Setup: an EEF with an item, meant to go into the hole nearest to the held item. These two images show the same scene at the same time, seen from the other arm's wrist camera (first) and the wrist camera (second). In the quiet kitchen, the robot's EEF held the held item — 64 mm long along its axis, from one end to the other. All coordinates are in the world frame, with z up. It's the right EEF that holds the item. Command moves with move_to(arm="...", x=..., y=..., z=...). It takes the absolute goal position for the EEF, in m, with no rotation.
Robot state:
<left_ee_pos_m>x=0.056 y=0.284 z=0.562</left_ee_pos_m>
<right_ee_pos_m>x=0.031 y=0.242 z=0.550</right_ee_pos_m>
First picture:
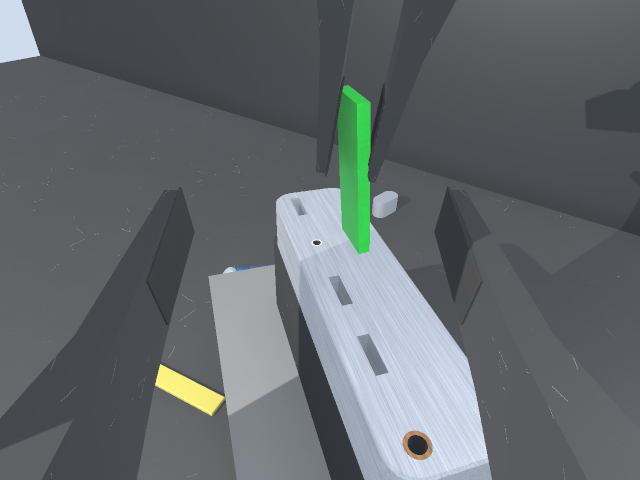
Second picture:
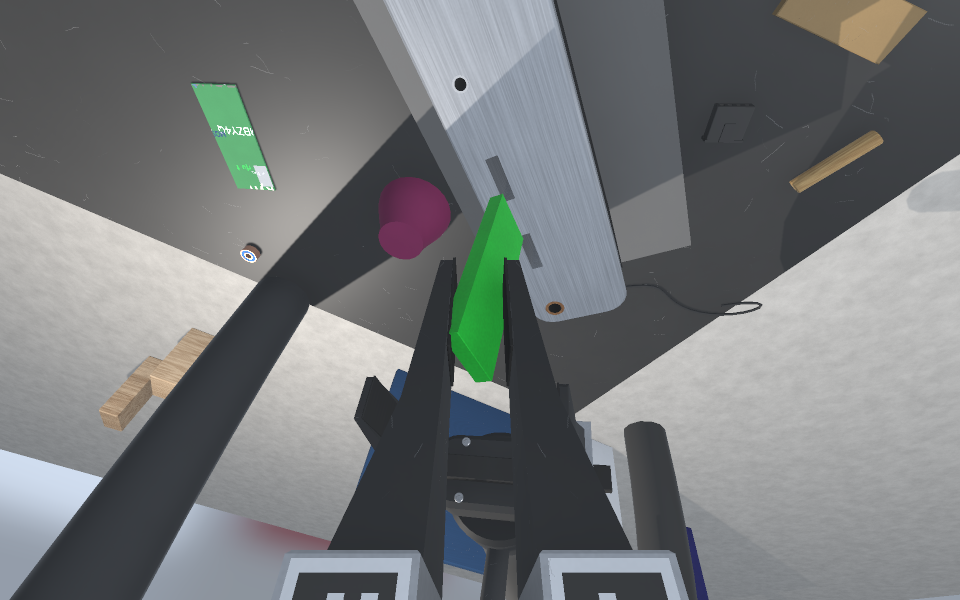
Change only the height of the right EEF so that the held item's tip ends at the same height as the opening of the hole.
move_to(arm="right", x=0.031, y=0.242, z=0.520)

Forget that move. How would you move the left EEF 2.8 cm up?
move_to(arm="left", x=0.056, y=0.284, z=0.590)
